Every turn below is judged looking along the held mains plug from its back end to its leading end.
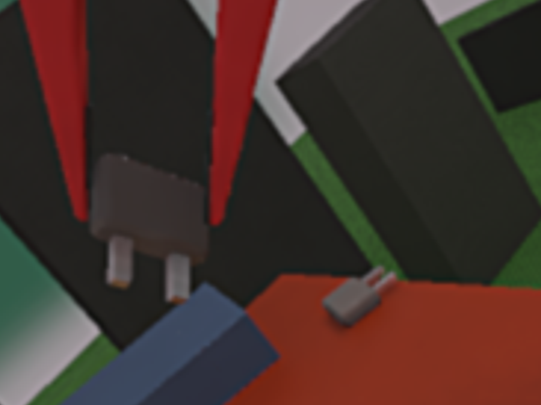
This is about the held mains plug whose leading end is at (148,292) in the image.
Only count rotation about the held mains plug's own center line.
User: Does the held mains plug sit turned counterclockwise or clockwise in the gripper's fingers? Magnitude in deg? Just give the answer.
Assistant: Counterclockwise, 29°
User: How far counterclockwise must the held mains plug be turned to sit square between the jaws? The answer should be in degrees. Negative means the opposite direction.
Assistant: -29
